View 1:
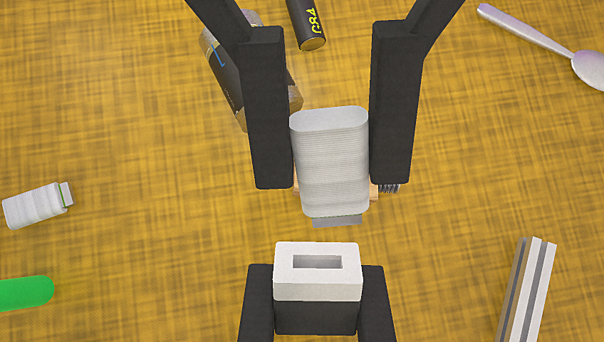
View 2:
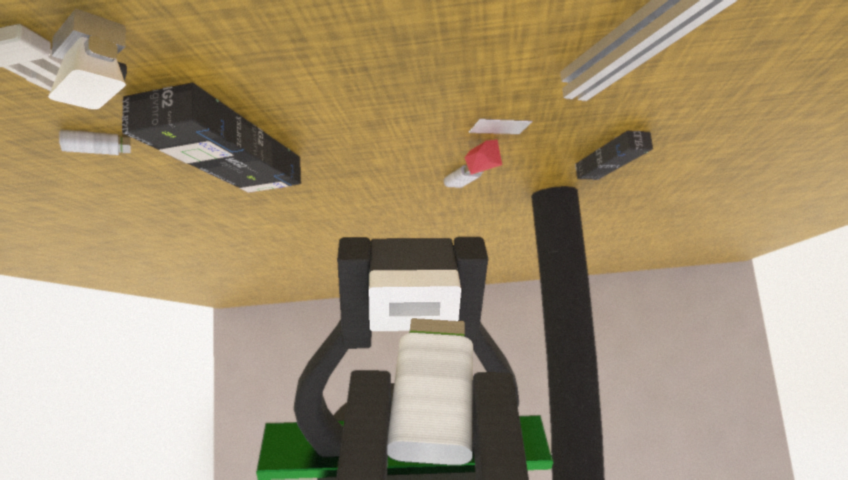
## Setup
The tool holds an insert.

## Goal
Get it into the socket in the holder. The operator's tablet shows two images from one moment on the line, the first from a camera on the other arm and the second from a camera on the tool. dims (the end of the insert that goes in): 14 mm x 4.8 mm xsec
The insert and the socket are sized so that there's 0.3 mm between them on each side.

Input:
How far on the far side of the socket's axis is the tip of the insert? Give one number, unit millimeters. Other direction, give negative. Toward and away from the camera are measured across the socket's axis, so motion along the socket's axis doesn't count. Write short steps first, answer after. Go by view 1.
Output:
View 1: tip at (336, 220), socket at (317, 261)
View 2: tip at (437, 325), socket at (414, 309)
Let g be the gap along the axis, d the offset away from view 1's camera, and s the offset to the right in view 1
s ≈ 4.9 mm
In view 1 it looks 11.9 mm out along the axis: 0.69 g + 0.73 d - 0.02 s = 11.9
In view 2 it looks 4.6 mm out along the axis: 0.66 g - 0.74 d + 0.12 s = 4.6
Solving: g = 11.9 mm, d = 5.2 mm
Answer: 5.2
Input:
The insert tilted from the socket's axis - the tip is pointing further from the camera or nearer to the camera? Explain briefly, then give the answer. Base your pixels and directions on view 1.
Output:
If it were straight, the insert would be seen about 49° from end-on
It's seen about 41° from end-on
Its back end leans 49 - 41 = 8° nearer to the camera, so its tip points further from the camera
Answer: further
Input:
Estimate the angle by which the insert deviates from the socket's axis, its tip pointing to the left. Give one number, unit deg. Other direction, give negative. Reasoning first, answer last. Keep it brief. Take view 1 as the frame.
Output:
Tip at (336, 220)
30 mm back along its center line: (329, 137)
If it were straight, that would be at (343, 128)
The difference has a component of 13.7 px to the left
At about 4.1 px/mm, that's 13.7 / 4.1 = 3.3 mm
Its back end leans asin(3.3 / 30) = 6° that way, so its tip points to the right
Answer: -6
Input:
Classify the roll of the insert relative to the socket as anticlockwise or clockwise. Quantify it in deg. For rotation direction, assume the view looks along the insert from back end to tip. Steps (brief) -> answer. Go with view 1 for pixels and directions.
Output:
Across its tip, its midline runs from (313, 222) to (360, 218)
Matched to the socket, that would run from (313, 221) to (360, 218)
So it's rolled about 1° anticlockwise
Answer: anticlockwise, 1 degree
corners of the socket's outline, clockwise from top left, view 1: (293, 254), (341, 255), (342, 268), (292, 268)
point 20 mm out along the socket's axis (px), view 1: (319, 208)
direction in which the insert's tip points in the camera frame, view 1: [0.11, 0.75, 0.66]
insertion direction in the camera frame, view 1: [-0.02, 0.83, 0.56]
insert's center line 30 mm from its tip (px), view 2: (430, 429)
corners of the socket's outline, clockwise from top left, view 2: (389, 302), (440, 301), (439, 315), (388, 316)
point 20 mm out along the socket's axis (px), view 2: (418, 361)
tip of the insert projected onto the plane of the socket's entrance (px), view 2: (434, 295)
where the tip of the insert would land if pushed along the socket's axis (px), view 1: (334, 249)
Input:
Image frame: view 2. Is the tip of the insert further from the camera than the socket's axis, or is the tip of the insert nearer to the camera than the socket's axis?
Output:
nearer
